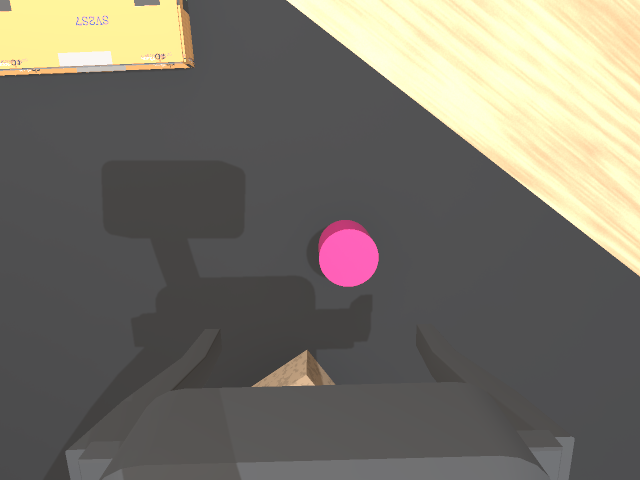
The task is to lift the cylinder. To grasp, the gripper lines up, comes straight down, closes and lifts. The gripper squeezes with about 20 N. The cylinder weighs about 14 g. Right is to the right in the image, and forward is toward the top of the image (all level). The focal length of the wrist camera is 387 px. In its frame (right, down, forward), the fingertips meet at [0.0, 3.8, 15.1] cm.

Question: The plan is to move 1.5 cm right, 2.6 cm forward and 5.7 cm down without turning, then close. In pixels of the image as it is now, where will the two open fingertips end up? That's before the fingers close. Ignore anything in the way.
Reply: [273, 241] and [420, 237]

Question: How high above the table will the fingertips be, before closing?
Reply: 0.5 cm

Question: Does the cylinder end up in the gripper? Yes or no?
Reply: Yes

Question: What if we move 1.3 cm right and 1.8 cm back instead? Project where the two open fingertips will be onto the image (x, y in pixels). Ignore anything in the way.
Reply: [256, 380] and [446, 375]

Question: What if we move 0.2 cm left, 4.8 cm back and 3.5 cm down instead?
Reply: [239, 392] and [389, 388]

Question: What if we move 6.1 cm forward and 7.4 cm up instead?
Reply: [96, 217] and [547, 207]

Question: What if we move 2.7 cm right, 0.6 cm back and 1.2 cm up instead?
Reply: [289, 368] and [497, 363]

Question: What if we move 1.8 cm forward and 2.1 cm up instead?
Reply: [202, 319] and [435, 313]

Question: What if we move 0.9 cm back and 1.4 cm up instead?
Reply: [213, 381] and [424, 375]

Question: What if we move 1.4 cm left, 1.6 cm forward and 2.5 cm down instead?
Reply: [200, 279] and [372, 275]

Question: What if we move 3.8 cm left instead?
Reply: [124, 340] and [320, 335]
